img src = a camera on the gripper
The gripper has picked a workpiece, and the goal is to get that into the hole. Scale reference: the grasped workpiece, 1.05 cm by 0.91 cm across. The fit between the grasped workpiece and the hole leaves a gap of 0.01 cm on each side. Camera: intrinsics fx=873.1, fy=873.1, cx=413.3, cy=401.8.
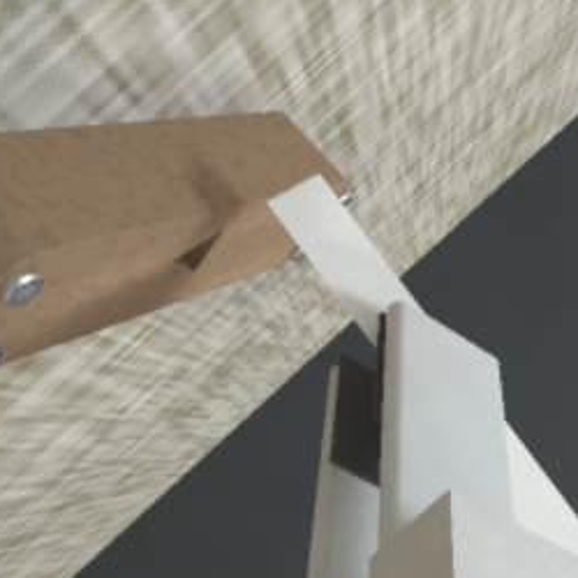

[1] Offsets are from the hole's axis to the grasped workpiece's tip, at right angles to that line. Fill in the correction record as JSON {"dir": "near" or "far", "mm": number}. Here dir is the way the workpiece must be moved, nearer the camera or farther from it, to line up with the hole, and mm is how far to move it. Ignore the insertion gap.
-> {"dir": "far", "mm": 8.2}
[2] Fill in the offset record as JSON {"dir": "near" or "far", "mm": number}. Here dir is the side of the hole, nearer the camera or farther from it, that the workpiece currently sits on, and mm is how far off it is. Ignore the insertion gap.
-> {"dir": "near", "mm": 8.2}
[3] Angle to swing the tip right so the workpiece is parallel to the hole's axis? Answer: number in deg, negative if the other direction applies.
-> -6
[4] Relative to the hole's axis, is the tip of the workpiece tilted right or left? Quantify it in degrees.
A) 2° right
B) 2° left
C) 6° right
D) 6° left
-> C
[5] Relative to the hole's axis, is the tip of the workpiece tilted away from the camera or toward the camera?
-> Toward
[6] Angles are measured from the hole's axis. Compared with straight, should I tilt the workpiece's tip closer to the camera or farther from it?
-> Farther from the camera.
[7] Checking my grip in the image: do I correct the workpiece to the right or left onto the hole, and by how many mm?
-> Left, 16.7 mm
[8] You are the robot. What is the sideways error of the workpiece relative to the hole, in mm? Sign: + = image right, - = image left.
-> +16.7 mm
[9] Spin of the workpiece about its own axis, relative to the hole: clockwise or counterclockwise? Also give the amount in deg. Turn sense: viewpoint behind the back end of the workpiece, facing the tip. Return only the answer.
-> 0°
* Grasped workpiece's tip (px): (286, 194)
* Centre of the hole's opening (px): (198, 253)
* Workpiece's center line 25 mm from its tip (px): (383, 324)
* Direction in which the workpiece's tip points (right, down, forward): [-0.60, -0.80, -0.01]
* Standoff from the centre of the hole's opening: 0.0054 m
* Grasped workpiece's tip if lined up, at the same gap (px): (220, 277)
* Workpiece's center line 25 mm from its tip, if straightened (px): (395, 312)
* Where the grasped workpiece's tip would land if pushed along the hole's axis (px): (263, 169)
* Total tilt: 7°
